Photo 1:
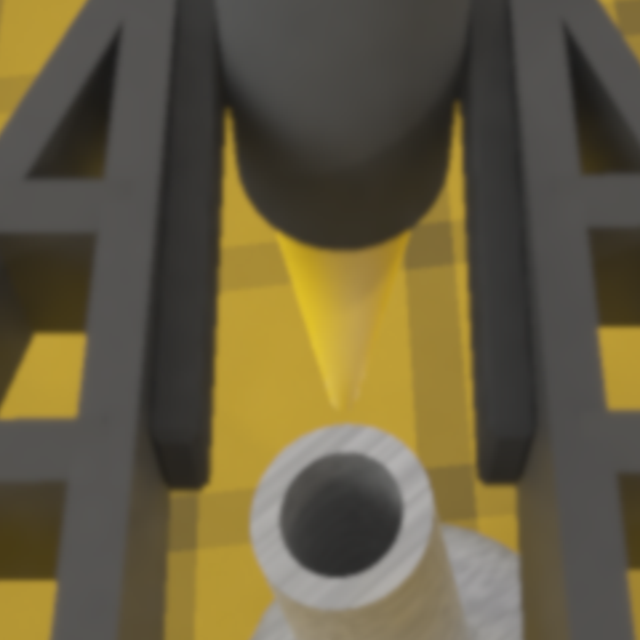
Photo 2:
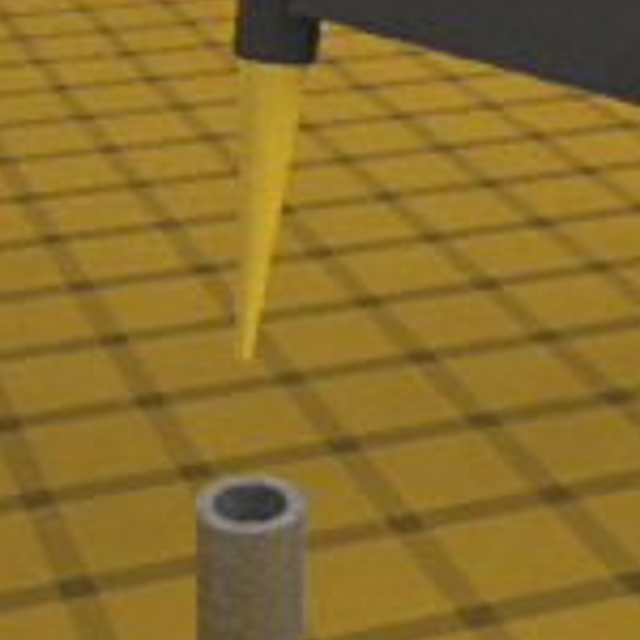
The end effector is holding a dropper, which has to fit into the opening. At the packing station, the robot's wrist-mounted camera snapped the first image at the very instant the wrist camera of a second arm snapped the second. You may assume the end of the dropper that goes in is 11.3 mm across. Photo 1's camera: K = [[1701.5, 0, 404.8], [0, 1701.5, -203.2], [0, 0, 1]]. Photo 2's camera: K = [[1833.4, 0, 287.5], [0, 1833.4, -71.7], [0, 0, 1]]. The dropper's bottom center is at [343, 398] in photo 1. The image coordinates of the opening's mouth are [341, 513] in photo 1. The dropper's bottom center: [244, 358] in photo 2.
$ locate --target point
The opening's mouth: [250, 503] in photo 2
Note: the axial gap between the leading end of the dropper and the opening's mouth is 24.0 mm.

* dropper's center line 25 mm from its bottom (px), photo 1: [343, 293]
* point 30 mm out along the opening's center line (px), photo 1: [288, 368]
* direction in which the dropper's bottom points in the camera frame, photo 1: [-0.03, 0.60, 0.80]
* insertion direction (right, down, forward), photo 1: [0.13, 0.71, 0.70]
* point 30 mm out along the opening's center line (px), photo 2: [250, 334]
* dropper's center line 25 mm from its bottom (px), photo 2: [259, 207]
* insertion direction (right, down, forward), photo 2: [-0.01, 0.98, 0.22]
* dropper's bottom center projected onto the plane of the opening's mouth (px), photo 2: [244, 491]
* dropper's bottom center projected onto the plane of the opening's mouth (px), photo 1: [380, 511]
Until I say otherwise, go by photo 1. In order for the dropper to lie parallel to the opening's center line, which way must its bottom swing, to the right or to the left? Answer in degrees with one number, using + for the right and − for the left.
+5.4
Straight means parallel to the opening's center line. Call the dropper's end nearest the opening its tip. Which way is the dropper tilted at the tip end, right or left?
Left
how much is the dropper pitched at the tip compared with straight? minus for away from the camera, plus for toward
-10.9°
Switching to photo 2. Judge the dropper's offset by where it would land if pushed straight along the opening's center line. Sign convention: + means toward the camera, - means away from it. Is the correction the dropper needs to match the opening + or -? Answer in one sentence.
The correction is +.
